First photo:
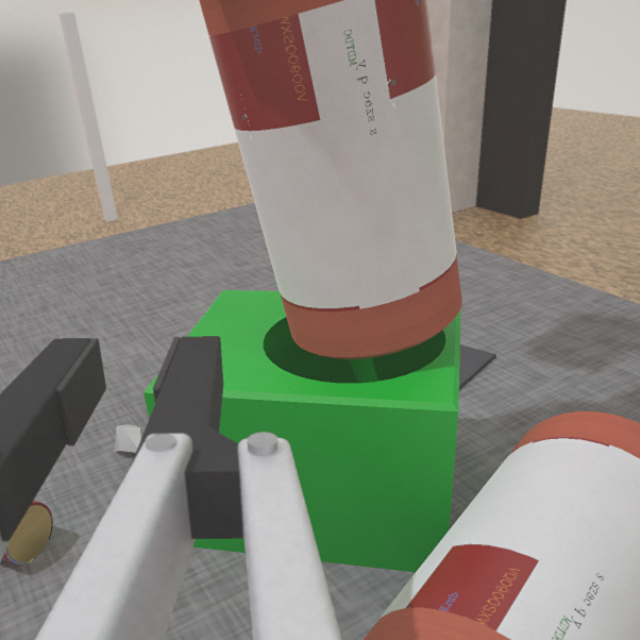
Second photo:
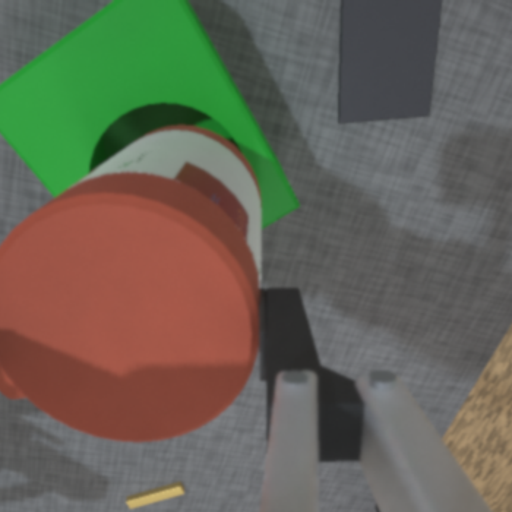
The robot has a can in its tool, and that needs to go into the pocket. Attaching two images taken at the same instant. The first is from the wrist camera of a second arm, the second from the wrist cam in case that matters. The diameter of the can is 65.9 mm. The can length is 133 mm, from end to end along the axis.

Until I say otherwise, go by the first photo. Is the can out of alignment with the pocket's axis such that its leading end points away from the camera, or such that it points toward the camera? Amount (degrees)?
Away, 1°
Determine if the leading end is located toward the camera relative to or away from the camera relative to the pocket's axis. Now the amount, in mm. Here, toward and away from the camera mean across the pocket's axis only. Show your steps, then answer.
The first photo: leading end at [375, 317], pocket at [353, 337]
The second photo: leading end at [187, 203], pocket at [170, 187]
Let g be the gap along the axis, d the offset away from the first photo's camera, and s the offset to the right in the first photo
s ≈ 8.6 mm
In the first photo it looks 7.4 mm out along the axis: 0.89 g + 0.45 d - 0.01 s = 7.4
In the second photo it looks 6.7 mm out along the axis: 0.32 g - 0.67 d + 0.67 s = 6.7
Solving: g = 7.3 mm, d = 2.1 mm
=> Away, 2.1 mm
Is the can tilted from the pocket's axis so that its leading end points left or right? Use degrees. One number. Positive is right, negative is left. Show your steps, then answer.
Leading end at [375, 317]
50 mm back along its center line: [349, 189]
If it were straight, that would be at [374, 184]
The difference has a component of 25.2 px left
At about 2.91 px/mm, that's 25.2 / 2.91 = 8.7 mm
Its tail end leans asin(8.7 / 50) = 10° that way, so its leading end points right
=> 10
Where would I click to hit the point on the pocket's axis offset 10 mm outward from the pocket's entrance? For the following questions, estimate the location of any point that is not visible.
[352, 314]
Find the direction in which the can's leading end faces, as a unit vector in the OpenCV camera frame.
[0.24, 0.82, 0.52]
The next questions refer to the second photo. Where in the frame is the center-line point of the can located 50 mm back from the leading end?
[171, 236]
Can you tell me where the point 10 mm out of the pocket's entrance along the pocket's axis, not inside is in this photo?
[170, 194]
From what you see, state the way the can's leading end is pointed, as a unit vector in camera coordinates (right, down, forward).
[0.00, -0.46, 0.89]
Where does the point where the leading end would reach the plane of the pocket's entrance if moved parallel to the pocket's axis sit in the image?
[187, 198]
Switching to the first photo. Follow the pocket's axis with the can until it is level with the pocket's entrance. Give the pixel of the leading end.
[375, 334]
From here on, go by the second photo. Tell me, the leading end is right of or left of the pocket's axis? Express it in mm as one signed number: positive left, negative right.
-7.4
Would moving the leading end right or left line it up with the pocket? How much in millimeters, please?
Left, 7.4 mm
